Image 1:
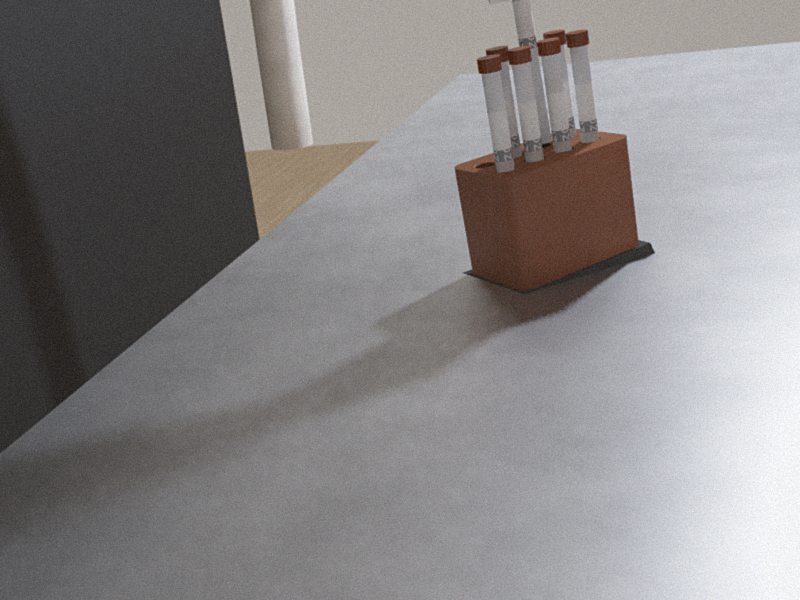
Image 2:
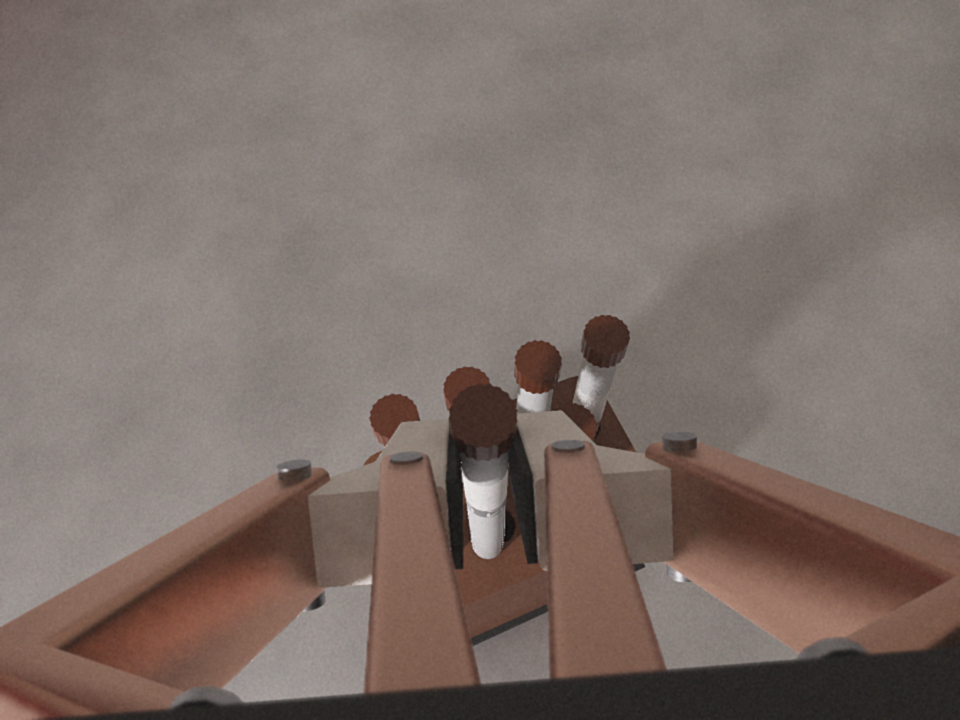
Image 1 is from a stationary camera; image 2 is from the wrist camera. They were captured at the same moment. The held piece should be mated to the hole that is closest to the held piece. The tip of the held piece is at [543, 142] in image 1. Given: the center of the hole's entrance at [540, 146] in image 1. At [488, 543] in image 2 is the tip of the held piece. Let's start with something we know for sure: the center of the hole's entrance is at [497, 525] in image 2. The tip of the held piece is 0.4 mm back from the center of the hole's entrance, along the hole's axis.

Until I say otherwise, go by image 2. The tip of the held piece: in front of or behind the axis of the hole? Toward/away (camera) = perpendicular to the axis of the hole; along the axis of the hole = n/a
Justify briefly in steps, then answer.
Image 2: leading end at [488, 543], hole at [497, 525]
Image 1: leading end at [543, 142], hole at [540, 146]
Let g be the gap along the axis, d the offset away from image 2's camera, and s the offset to the right in image 2
s ≈ -2.8 mm
In image 2 it looks -4.9 mm out along the axis: 0.28 g + 0.96 d + 0.02 s = -4.9
In image 1 it looks 1.6 mm out along the axis: 0.97 g - 0.22 d - 0.06 s = 1.6
Solving: g = 0.3 mm, d = -5.1 mm
Answer: in front

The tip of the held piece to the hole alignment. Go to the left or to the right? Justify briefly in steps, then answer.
Leading end at [488, 543], hole at [497, 525]
Gap along the axis ≈ 0.4 mm
Pushed straight in, it lands at [488, 543]
Its miss has a component of 10.1 px to the left
Scale that way ≈ 3.62 px/mm
Offset = 10.1 / 3.62 = 2.8 mm
Answer: right

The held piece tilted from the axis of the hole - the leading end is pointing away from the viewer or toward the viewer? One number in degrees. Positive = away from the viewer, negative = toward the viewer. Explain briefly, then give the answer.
Leading end at [488, 543]
50 mm back along its center line: [486, 494]
If it were straight, that would be at [485, 482]
The difference has a component of 11.7 px toward the viewer
At about 4.49 px/mm, that's 11.7 / 4.49 = 2.6 mm
Its back end leans asin(2.6 / 50) = 3° that way, so its leading end points away from the viewer
Answer: 3

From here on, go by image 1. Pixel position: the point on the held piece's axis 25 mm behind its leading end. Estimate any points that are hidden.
[535, 93]

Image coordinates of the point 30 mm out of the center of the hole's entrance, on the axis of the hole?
[532, 87]

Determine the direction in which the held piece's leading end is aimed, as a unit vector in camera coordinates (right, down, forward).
[0.19, 0.93, 0.30]

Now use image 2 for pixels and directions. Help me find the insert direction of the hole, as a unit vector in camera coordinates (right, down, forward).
[0.02, 0.48, 0.88]

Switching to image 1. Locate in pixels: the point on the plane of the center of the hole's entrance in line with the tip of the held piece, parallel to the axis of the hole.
[543, 143]
